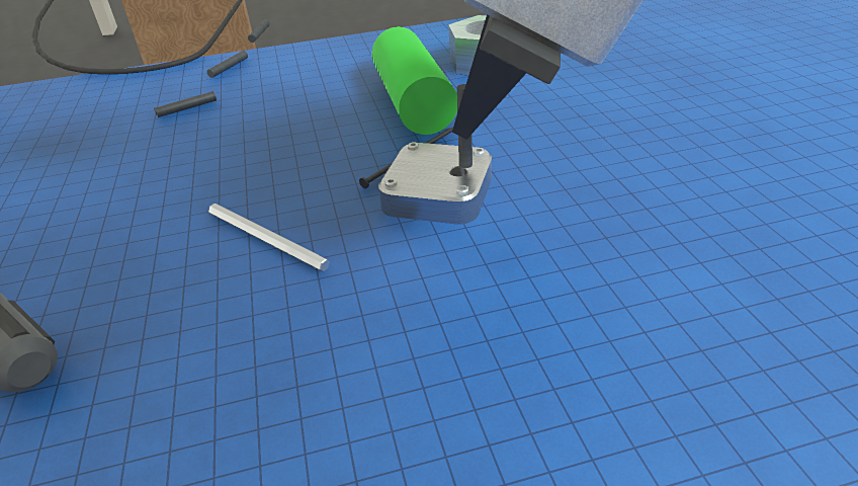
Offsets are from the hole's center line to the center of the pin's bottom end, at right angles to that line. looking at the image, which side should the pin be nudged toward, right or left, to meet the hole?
left

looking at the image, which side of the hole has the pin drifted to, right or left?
right
